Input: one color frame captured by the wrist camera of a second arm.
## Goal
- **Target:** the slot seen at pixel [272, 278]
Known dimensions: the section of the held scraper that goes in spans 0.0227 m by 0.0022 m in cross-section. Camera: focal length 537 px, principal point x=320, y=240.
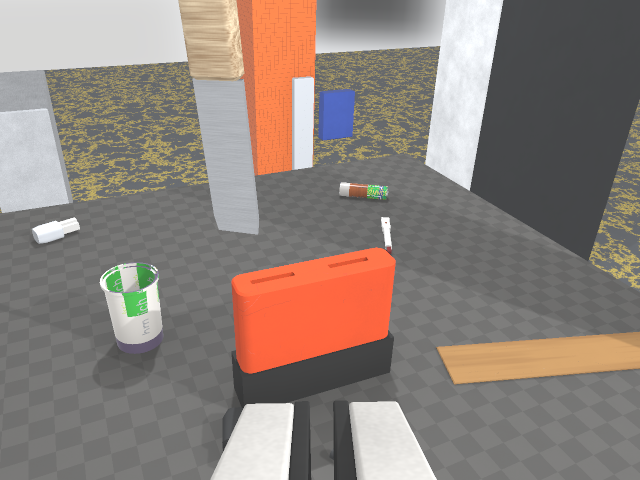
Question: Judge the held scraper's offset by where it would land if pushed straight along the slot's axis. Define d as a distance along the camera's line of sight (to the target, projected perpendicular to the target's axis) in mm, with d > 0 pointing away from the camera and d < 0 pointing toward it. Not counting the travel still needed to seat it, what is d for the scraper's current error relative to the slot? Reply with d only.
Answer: -6.5
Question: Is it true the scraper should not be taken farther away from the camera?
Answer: No
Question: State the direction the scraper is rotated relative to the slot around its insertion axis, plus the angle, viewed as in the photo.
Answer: clockwise, 39.6°
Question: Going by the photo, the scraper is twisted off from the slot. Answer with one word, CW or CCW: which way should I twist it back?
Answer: CCW
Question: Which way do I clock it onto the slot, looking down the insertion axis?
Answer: Counterclockwise
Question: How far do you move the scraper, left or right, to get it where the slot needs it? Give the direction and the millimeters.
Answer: 16.5 mm right
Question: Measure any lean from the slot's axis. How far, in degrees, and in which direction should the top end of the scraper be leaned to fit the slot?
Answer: 3.8° to the right
